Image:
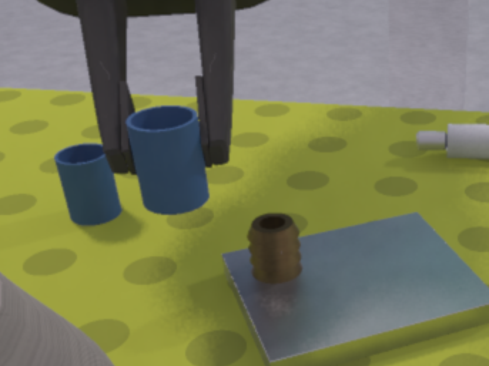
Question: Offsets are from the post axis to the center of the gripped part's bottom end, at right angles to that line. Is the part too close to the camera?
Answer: Yes.

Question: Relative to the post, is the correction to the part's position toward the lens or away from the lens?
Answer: Away from the lens

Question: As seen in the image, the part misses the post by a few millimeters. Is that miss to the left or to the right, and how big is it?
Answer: To the left, 27.9 mm

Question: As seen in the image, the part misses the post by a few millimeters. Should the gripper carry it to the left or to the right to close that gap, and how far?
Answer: To the right, 27.9 mm

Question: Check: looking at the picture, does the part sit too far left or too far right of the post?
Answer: Too far left
